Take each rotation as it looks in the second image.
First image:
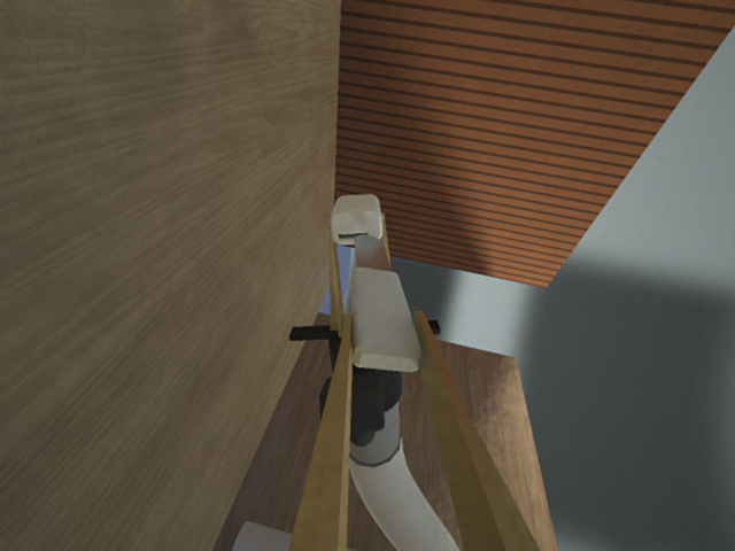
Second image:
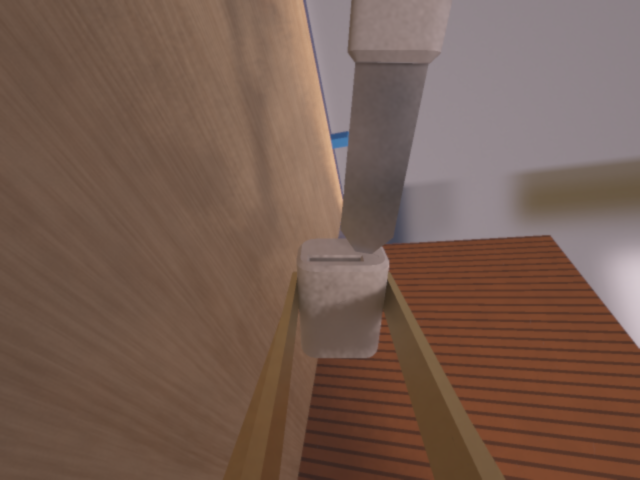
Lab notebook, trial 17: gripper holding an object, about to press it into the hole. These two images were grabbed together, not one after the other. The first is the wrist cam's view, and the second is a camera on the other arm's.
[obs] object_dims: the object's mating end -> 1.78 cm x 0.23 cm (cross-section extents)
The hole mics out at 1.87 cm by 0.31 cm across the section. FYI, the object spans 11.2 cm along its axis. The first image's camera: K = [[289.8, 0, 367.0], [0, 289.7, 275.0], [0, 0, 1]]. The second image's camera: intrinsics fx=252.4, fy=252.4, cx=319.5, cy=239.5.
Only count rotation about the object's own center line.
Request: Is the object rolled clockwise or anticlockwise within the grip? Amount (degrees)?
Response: Clockwise, 11°
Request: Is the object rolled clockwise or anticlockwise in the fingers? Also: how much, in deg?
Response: Clockwise, 11°
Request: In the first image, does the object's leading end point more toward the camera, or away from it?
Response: Away
